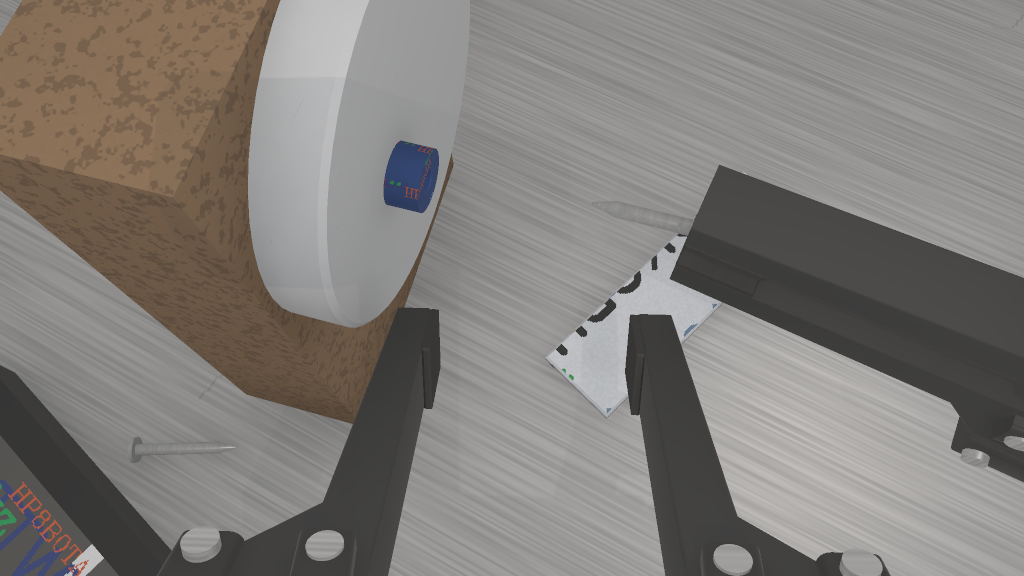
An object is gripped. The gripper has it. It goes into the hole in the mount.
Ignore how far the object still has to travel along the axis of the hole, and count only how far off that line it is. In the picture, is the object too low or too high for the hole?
It's too high in the picture.

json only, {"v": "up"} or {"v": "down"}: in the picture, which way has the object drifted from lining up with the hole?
{"v": "up"}

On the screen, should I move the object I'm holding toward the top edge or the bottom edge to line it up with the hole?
bottom

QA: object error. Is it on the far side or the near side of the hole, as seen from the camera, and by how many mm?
Far side, 1.2 mm
